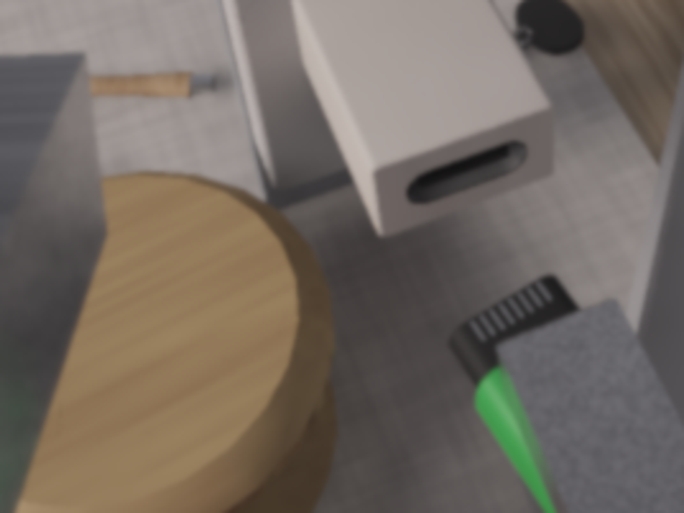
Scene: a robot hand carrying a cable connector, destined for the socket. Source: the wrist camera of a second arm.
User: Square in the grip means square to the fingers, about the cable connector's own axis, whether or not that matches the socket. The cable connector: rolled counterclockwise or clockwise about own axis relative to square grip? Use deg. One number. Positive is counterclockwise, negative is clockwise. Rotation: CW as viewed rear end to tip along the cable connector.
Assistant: -3

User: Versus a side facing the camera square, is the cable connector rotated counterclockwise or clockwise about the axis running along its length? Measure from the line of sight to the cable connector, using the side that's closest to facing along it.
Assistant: Clockwise
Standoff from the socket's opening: 24 mm
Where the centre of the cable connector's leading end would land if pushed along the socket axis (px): (442, 187)

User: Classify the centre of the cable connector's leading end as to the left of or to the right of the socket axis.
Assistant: Left
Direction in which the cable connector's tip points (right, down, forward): [-0.54, -0.63, 0.55]
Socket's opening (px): (467, 172)
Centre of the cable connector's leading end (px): (502, 309)

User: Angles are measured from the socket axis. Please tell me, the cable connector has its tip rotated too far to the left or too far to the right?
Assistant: Too far to the left.

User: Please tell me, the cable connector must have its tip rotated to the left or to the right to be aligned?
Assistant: To the right.

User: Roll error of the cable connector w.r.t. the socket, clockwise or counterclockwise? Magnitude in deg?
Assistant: 0°

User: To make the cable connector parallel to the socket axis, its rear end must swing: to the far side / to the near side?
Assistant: Near side

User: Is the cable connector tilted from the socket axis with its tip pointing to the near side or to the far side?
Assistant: Near side
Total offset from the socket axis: 5 mm
